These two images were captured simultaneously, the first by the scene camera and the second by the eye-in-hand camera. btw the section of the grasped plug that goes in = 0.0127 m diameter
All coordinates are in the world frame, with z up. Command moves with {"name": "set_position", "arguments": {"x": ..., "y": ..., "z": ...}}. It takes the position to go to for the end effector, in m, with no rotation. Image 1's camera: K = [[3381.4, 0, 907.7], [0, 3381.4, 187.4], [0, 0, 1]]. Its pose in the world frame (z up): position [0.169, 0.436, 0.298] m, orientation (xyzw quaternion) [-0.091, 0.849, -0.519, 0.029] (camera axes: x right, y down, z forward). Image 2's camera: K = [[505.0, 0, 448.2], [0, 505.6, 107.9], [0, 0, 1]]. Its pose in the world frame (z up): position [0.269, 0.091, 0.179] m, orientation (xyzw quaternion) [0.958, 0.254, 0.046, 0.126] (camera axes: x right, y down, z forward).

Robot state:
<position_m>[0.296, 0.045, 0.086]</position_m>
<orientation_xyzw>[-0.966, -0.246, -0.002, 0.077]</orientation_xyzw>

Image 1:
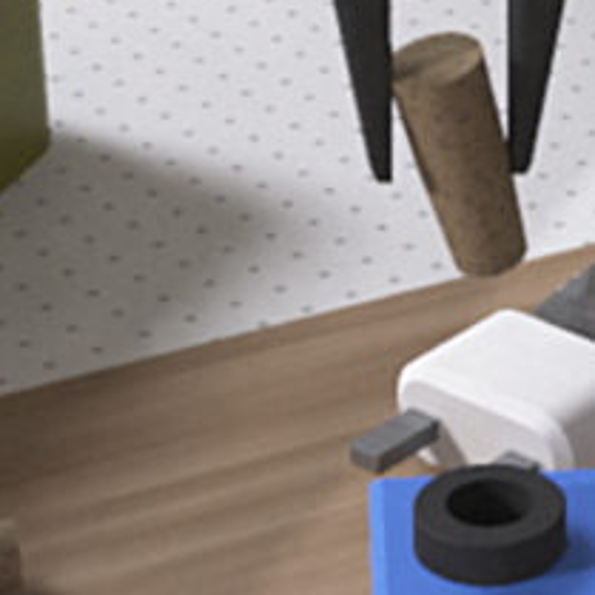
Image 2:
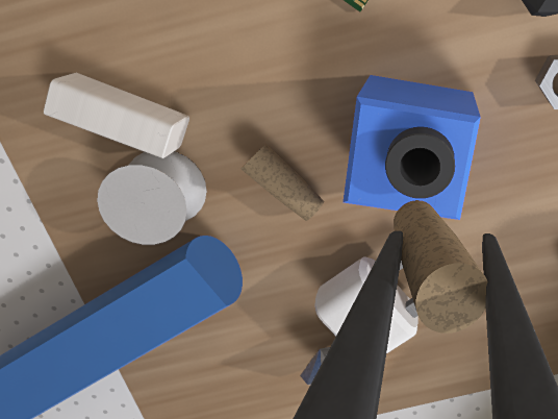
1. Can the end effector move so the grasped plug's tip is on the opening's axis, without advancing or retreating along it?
{"name": "set_position", "arguments": {"x": 0.298, "y": 0.042, "z": 0.086}}
